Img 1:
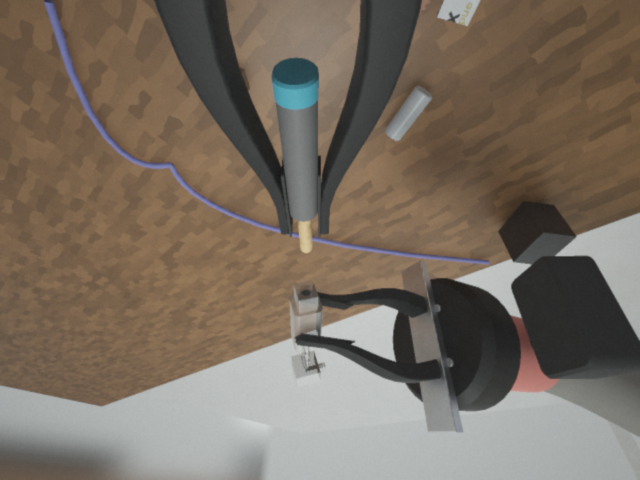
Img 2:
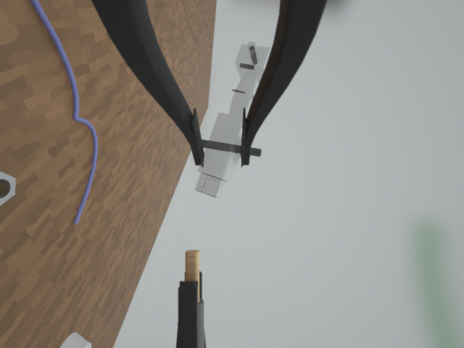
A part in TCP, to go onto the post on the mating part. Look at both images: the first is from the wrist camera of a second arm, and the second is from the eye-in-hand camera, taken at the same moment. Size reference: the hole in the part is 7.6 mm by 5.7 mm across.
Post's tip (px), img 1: (306, 245)
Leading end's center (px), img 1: (305, 289)
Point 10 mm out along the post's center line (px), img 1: (307, 257)
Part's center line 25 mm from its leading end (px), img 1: (305, 321)
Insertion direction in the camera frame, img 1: [0.00, -0.53, -0.85]
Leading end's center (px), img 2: (208, 194)
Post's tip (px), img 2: (192, 251)
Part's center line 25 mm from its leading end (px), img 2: (224, 149)
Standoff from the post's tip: 29 mm
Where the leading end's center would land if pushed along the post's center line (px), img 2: (208, 250)
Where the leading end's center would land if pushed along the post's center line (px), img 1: (303, 262)
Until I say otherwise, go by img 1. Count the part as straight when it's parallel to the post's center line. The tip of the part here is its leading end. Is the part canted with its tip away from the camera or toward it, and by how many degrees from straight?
Tip away from the camera, 19°
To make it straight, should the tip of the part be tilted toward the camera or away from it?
The tip should be tilted 19° toward the camera.
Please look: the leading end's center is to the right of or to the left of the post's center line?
Left
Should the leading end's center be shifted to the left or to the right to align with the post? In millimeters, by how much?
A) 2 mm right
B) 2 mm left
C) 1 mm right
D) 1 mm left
A
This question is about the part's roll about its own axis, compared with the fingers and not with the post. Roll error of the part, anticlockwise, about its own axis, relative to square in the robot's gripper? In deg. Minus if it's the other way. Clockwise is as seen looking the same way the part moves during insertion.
-16
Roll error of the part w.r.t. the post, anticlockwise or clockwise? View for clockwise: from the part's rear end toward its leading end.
Clockwise
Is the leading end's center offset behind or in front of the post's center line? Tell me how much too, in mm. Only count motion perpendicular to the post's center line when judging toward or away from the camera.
In front, 8 mm
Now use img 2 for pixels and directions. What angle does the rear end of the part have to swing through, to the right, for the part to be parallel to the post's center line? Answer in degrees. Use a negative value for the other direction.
-20
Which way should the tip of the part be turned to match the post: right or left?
Right
